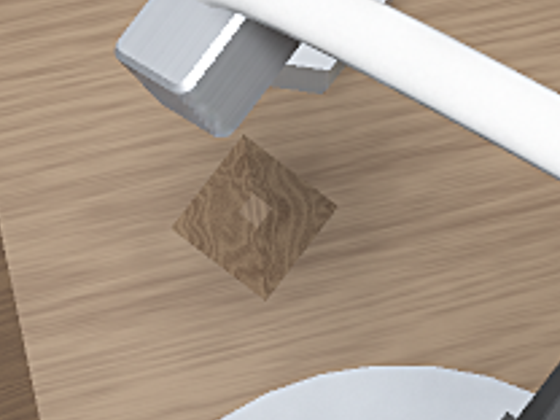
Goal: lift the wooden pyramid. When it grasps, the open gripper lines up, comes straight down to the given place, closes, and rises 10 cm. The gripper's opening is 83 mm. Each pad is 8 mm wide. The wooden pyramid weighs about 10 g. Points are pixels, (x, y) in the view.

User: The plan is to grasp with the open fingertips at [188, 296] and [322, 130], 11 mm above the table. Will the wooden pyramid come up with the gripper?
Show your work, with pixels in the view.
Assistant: Way in: clear.
The fingers overlap it by 8 mm from their tips.
They meet a corner or a slope.
That's too steep for friction to hold.
Answer: No.
